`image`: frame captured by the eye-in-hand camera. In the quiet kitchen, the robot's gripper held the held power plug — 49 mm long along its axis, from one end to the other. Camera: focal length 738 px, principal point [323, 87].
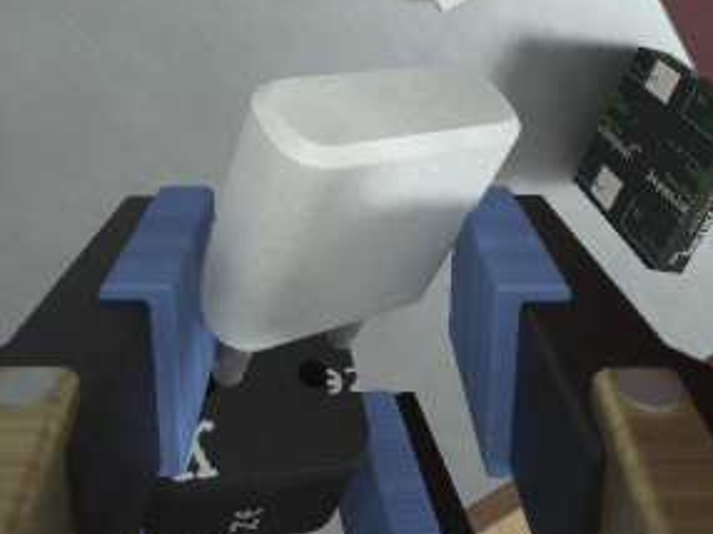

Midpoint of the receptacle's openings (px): [257, 377]
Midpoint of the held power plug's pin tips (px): [285, 355]
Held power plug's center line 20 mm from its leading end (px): [324, 268]
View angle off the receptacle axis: 32 deg
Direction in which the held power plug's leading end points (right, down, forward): [-0.29, 0.78, 0.56]
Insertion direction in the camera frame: [-0.21, 0.78, 0.59]
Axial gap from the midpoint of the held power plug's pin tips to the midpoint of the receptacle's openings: 16 mm
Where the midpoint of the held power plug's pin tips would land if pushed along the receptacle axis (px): [267, 412]
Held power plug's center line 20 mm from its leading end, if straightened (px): [312, 269]

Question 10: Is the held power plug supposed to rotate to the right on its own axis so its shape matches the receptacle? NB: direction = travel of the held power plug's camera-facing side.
No

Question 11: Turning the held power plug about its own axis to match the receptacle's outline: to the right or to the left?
Left

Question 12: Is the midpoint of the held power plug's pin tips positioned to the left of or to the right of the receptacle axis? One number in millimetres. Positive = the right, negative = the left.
3

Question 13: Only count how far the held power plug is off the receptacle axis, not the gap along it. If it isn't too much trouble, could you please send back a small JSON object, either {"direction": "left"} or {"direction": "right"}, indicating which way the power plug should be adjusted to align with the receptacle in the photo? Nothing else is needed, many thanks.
{"direction": "left"}

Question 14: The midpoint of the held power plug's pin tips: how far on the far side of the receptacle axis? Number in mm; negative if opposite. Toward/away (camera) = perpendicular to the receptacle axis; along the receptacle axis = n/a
-5

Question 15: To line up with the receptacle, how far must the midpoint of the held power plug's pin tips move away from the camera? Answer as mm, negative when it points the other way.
5

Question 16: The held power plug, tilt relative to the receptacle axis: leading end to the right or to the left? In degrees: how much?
Left, 4 deg

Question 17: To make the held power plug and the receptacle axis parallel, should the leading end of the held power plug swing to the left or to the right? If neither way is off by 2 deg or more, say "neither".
Right

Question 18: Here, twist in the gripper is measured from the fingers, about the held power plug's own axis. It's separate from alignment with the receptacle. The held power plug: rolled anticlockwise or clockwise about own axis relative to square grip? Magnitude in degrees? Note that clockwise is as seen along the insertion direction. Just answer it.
Anticlockwise, 29 deg

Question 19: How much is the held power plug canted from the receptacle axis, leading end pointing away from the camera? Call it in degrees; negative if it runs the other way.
-2

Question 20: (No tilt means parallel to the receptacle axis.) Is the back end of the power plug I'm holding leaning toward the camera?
No.
